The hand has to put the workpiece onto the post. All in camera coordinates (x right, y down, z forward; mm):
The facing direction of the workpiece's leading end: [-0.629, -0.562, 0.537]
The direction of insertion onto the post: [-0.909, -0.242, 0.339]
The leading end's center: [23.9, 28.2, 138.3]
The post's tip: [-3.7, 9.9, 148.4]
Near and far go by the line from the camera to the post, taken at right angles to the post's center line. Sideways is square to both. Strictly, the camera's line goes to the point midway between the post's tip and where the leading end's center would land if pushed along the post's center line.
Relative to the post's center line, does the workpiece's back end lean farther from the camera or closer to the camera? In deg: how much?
closer, 13 degrees

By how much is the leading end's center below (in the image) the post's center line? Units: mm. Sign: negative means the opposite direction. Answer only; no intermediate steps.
+10

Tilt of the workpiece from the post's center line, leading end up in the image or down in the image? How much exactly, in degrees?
up, 24 degrees

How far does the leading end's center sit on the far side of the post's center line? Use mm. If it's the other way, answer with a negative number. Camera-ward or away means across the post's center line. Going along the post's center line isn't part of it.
+2
